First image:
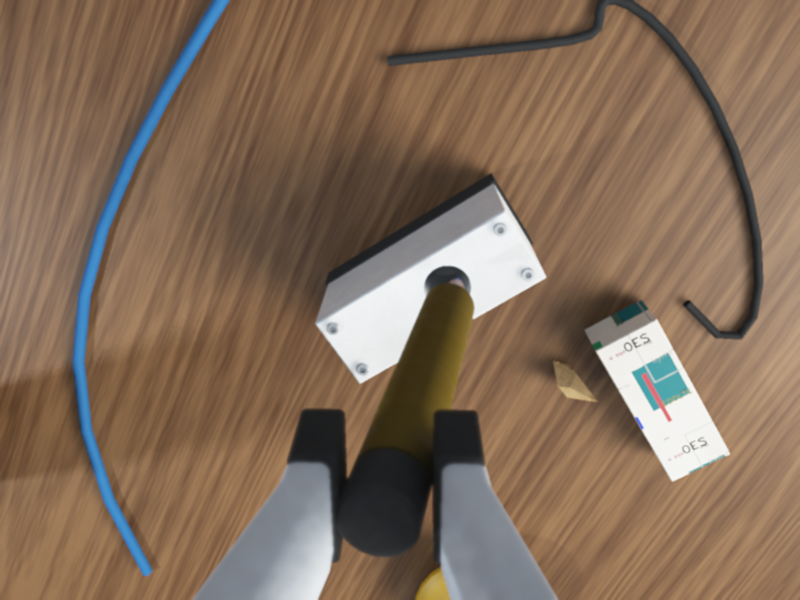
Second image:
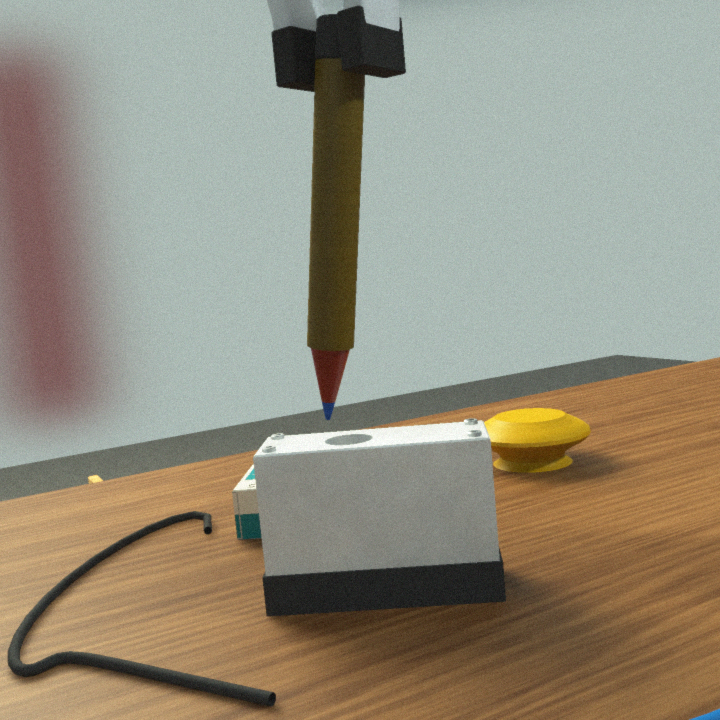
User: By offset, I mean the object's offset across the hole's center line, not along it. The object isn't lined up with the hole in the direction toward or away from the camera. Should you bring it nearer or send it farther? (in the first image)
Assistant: Farther

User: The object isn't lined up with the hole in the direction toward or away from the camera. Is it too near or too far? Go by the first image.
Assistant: Too near

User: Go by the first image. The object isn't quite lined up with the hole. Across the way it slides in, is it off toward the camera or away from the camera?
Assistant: toward

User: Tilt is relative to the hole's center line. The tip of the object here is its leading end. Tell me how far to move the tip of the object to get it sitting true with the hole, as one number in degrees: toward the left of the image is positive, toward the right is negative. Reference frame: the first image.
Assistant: 9.2°

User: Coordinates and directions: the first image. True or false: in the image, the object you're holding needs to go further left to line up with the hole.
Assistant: True

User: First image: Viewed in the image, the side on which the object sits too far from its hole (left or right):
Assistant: Right
